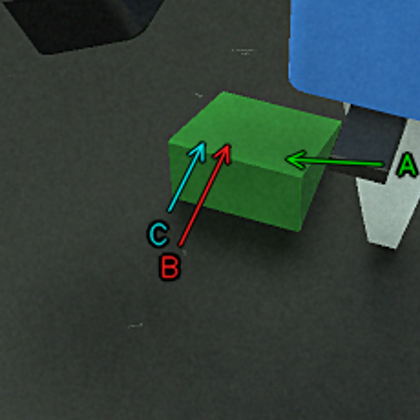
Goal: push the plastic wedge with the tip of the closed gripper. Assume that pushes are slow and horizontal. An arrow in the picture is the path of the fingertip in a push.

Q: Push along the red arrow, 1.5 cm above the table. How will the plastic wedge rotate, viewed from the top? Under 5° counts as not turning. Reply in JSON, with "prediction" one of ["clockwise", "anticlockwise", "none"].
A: {"prediction": "clockwise"}
